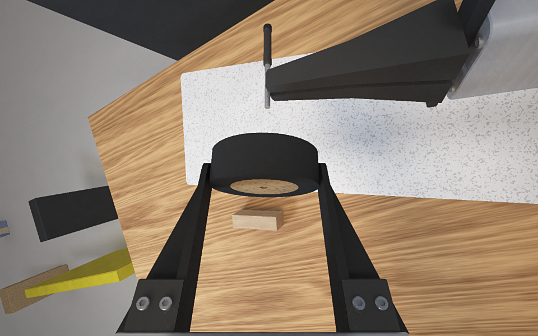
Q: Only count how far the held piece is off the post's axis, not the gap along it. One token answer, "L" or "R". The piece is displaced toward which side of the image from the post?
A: L
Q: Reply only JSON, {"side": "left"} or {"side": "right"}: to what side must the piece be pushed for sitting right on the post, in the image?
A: {"side": "right"}
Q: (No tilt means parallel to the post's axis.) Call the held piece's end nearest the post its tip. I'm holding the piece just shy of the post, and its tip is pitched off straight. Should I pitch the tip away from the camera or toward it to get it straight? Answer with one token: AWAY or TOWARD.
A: AWAY
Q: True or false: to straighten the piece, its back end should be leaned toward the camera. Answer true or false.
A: true
